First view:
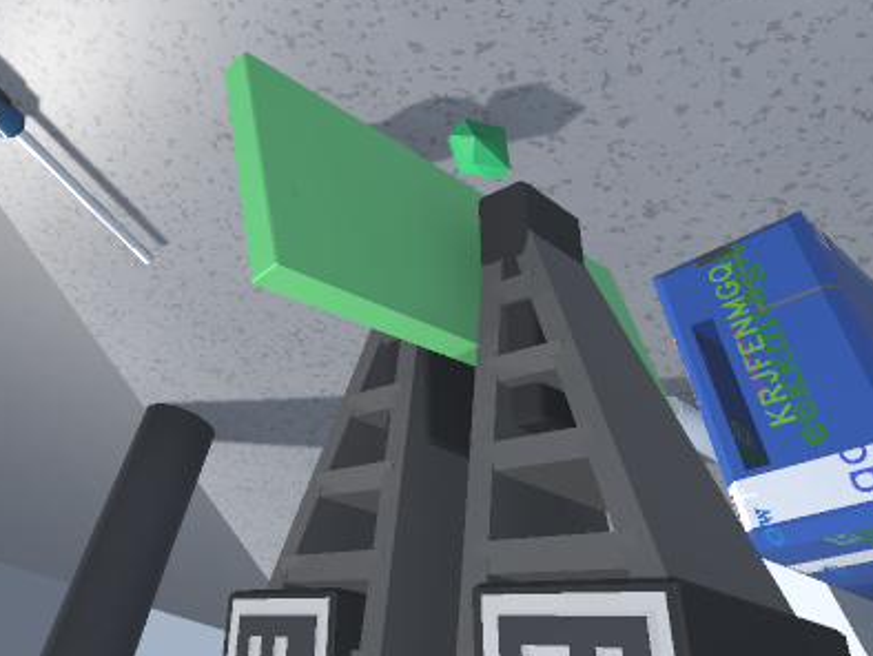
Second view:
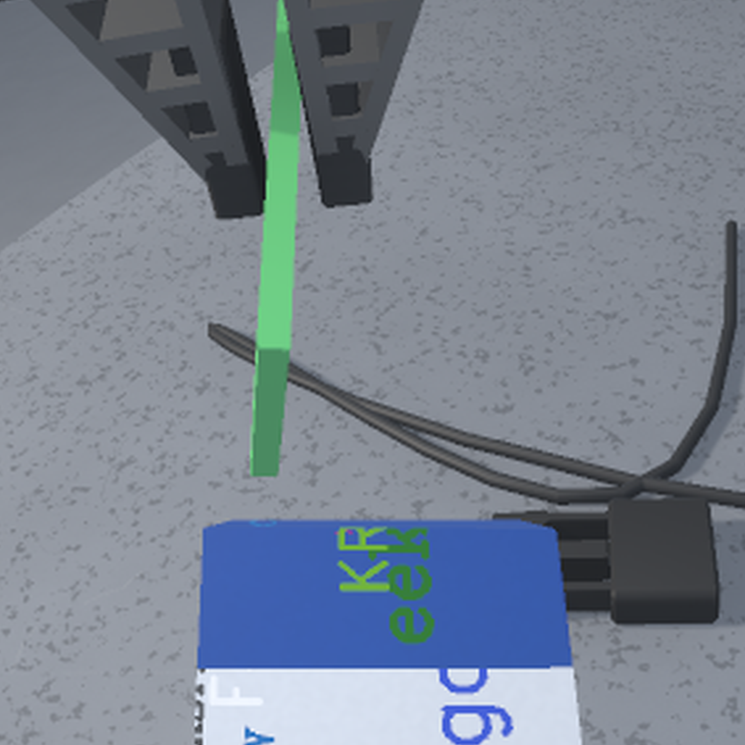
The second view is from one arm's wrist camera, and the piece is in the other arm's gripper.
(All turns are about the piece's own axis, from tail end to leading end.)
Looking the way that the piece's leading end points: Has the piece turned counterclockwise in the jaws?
yes

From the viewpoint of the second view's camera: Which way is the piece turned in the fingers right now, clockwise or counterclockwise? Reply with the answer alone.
clockwise

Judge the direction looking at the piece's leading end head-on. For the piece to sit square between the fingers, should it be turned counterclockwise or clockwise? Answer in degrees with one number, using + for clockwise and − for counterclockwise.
-12
